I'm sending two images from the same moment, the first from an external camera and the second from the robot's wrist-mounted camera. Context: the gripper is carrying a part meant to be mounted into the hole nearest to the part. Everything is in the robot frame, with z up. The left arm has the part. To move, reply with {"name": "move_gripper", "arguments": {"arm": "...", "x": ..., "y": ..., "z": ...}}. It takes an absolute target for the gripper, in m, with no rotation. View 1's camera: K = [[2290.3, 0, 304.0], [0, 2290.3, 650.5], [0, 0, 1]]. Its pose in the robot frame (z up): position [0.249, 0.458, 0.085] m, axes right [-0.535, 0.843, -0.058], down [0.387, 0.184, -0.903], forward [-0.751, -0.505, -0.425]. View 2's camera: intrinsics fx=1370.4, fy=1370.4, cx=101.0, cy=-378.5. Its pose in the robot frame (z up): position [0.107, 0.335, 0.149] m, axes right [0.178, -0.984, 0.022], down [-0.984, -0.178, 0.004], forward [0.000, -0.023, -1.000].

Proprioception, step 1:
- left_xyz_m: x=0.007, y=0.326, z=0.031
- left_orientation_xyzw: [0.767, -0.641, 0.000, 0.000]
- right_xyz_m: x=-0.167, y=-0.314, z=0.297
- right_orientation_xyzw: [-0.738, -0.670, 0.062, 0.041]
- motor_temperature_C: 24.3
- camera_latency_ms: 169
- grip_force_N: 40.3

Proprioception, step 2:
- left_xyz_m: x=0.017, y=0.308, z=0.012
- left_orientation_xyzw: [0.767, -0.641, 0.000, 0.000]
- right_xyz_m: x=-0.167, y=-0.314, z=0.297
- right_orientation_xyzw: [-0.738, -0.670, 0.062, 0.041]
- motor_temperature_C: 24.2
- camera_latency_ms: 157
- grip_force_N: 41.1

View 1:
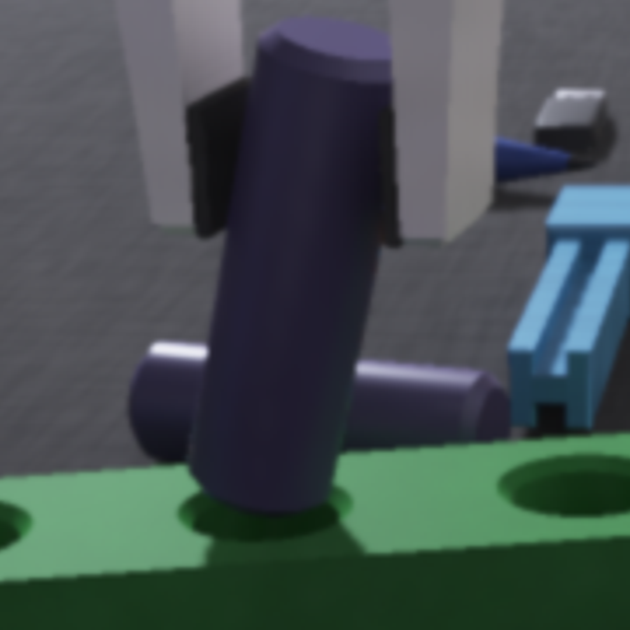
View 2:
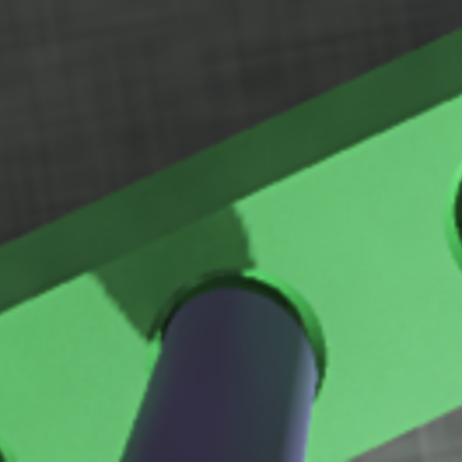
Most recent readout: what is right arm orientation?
[-0.738, -0.670, 0.062, 0.041]
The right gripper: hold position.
{"name": "move_gripper", "arguments": {"arm": "right", "x": -0.167, "y": -0.314, "z": 0.297}}
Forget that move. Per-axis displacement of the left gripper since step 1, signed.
x=0.010, y=-0.018, z=-0.019
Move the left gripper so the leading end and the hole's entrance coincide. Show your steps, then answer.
Now at x=0.017, y=0.308, z=0.012
Move by x=-0.002, y=0.000, z=-0.003
x: 0.017 - 0.002 = 0.015
y: 0.308 + 0.000 = 0.308
z: 0.012 - 0.003 = 0.009
Answer: {"name": "move_gripper", "arguments": {"arm": "left", "x": 0.015, "y": 0.308, "z": 0.009}}
